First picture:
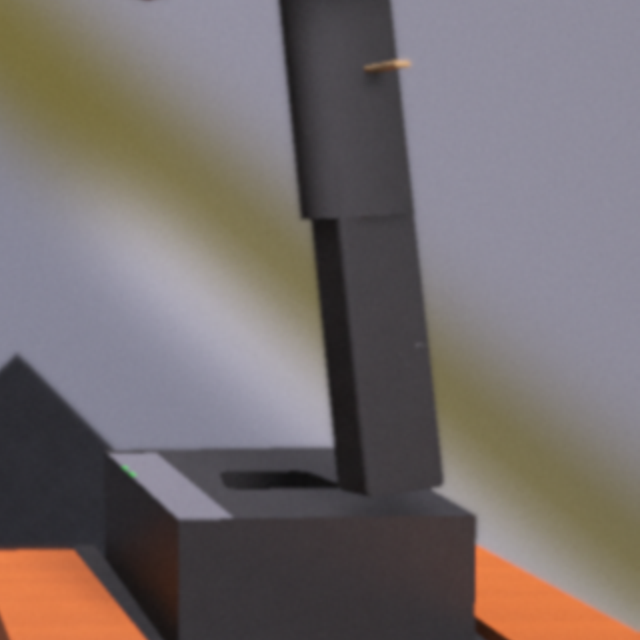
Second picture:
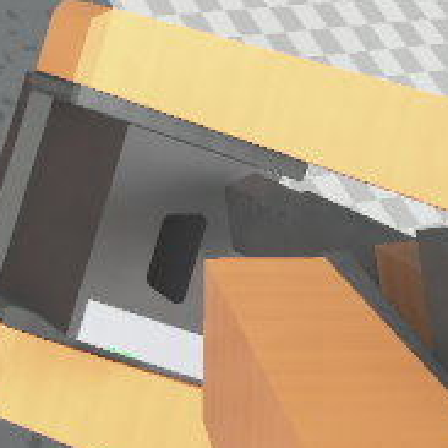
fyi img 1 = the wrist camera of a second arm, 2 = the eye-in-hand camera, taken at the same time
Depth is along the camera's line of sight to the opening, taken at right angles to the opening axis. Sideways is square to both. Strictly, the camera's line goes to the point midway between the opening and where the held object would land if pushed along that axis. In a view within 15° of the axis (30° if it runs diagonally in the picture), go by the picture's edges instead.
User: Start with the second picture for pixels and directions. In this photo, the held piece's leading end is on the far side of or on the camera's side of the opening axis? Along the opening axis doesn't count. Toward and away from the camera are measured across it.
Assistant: far side

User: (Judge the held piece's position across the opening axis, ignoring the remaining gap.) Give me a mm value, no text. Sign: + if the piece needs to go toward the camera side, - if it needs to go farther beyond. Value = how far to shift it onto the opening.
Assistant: 4

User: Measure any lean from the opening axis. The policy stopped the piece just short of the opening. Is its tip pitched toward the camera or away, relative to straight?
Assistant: Its tip is pitched away from the camera.

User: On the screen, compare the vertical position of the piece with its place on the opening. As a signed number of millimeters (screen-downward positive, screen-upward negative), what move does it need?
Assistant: +5 mm

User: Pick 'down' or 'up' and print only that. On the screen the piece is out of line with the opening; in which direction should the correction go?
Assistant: down

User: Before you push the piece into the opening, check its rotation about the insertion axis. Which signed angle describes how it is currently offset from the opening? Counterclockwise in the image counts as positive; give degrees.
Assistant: +24°
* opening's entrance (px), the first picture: (274, 479)
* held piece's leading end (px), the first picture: (386, 488)
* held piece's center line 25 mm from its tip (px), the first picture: (343, 83)
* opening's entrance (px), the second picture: (175, 254)
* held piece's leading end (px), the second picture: (245, 215)
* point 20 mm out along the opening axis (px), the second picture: (299, 319)
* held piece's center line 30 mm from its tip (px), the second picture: (386, 293)
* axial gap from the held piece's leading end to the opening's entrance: 1 mm
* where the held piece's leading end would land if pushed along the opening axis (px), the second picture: (240, 213)
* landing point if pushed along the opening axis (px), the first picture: (386, 502)
